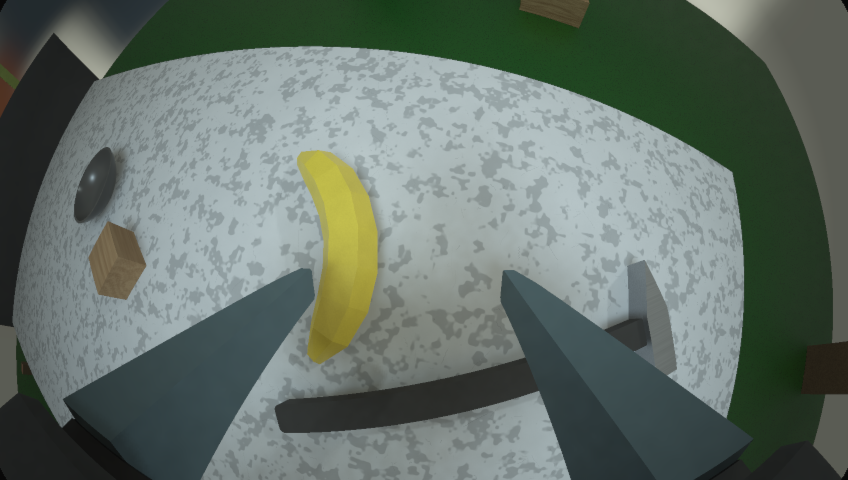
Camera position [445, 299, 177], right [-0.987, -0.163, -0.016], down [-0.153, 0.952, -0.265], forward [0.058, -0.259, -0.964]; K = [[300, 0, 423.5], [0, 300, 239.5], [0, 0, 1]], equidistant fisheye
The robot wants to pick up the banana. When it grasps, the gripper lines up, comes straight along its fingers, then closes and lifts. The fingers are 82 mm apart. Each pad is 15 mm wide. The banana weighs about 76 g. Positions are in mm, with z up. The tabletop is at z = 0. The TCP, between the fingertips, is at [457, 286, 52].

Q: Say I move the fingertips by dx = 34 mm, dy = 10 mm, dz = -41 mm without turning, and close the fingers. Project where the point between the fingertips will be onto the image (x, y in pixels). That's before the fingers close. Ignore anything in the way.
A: [348, 300]

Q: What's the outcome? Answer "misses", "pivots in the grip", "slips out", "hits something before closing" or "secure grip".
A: secure grip
